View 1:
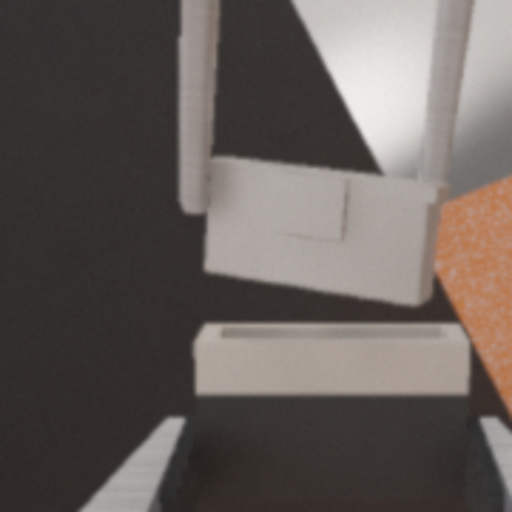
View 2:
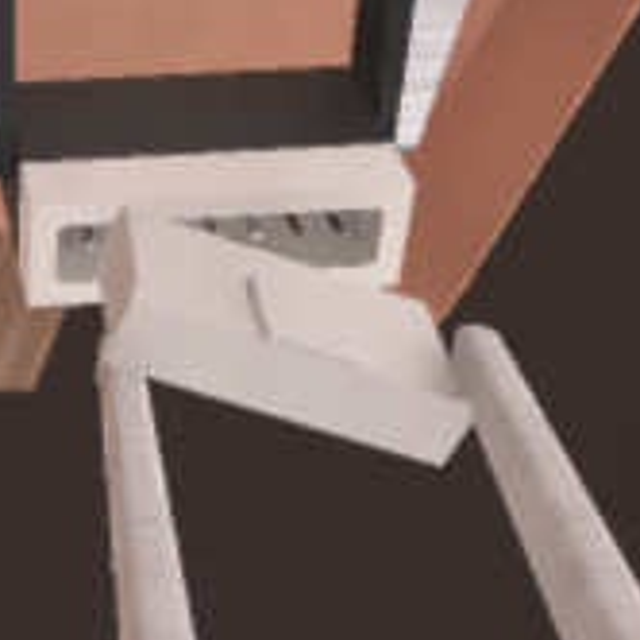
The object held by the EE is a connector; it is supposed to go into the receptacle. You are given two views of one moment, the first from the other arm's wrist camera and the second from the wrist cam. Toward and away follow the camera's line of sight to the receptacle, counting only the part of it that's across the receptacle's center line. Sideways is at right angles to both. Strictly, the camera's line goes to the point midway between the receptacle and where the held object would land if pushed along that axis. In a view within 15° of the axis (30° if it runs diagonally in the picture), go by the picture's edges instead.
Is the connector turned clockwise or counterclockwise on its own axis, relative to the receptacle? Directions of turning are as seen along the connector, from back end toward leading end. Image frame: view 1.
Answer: Clockwise

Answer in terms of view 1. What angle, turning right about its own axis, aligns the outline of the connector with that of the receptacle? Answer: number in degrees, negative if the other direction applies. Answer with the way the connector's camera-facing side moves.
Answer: +21

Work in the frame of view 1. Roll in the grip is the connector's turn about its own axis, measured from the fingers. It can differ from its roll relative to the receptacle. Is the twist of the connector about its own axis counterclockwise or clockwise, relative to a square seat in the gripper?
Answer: Clockwise

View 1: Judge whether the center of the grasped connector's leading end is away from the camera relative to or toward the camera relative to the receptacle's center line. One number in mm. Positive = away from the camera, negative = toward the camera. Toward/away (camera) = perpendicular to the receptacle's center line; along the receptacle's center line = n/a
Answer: -0.8

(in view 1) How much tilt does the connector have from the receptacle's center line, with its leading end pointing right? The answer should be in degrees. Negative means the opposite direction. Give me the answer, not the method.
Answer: -5

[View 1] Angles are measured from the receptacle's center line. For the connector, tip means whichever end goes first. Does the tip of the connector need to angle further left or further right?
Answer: Further right

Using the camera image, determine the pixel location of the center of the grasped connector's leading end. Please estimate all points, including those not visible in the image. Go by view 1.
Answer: (315, 284)

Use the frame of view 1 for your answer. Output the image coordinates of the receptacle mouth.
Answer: (332, 332)

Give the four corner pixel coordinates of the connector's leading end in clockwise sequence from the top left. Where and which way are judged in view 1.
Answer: (203, 271), (224, 265), (431, 298), (418, 307)

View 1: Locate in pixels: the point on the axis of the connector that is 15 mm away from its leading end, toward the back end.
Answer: (324, 178)

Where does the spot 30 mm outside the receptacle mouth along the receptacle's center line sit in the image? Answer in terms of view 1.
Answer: (332, 119)

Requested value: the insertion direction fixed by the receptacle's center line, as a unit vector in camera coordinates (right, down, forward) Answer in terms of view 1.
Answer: [0.00, 0.97, 0.23]

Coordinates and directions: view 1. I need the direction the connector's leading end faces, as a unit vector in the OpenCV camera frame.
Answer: [-0.09, 0.96, 0.26]

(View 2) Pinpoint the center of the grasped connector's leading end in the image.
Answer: (261, 281)

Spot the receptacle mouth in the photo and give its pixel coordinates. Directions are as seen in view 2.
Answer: (219, 246)

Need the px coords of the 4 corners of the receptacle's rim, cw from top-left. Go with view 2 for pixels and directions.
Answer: (57, 226), (385, 207), (375, 265), (55, 284)

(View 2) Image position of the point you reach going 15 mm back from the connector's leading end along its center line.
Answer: (290, 378)

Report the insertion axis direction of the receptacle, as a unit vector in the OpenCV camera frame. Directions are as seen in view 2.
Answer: [-0.08, -0.55, 0.83]

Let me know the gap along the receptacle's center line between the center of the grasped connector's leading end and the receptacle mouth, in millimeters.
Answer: 7.1 mm

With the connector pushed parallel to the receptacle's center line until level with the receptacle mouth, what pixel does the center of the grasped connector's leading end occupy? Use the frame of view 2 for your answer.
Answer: (243, 238)

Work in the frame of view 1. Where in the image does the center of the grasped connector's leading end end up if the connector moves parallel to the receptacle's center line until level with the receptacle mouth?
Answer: (315, 333)
